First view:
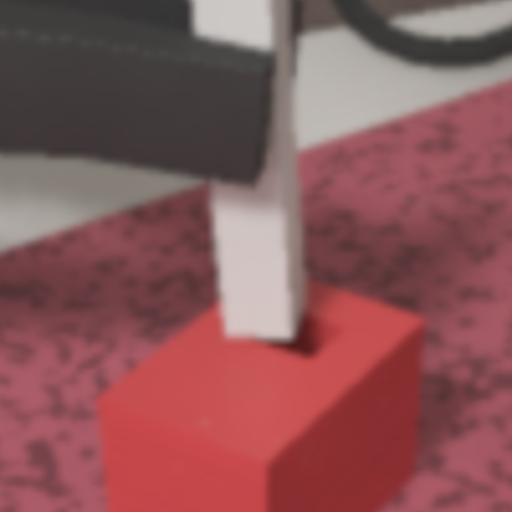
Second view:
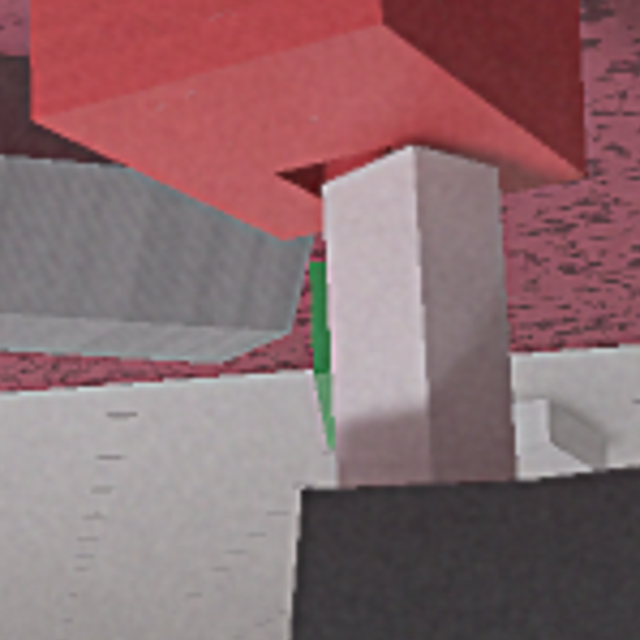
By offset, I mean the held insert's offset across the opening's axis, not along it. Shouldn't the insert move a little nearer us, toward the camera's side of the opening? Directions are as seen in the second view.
No
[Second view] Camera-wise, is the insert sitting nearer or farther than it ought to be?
nearer
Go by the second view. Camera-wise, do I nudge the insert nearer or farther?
farther
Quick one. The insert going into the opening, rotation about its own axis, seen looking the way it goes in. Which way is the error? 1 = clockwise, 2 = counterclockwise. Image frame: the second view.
2
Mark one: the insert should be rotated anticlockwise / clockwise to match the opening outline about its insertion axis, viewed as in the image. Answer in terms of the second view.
clockwise
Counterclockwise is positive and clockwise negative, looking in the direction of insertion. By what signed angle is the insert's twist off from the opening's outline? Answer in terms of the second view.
+20.2°
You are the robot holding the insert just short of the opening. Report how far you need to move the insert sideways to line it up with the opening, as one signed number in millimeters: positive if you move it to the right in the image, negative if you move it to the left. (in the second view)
-4.1 mm
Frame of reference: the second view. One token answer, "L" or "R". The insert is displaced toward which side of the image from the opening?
R
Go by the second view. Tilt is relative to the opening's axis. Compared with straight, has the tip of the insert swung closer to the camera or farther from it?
farther
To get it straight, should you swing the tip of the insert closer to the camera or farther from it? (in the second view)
closer
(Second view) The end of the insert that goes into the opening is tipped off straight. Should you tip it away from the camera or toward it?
toward
